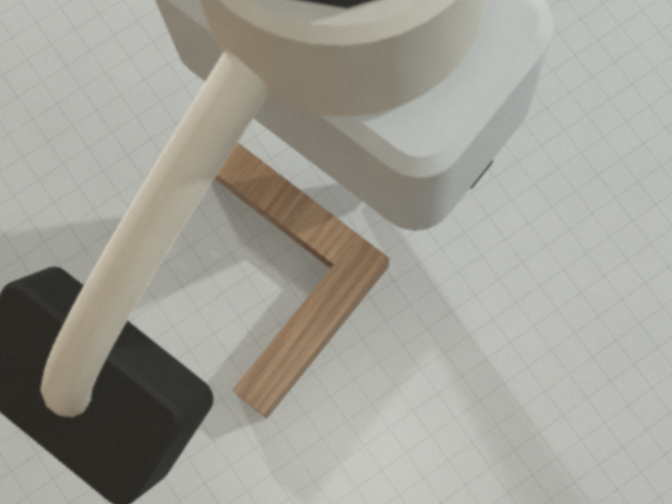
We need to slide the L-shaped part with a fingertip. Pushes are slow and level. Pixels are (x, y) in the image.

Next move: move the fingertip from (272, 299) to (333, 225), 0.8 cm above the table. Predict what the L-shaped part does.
It slides along with almost no turn.
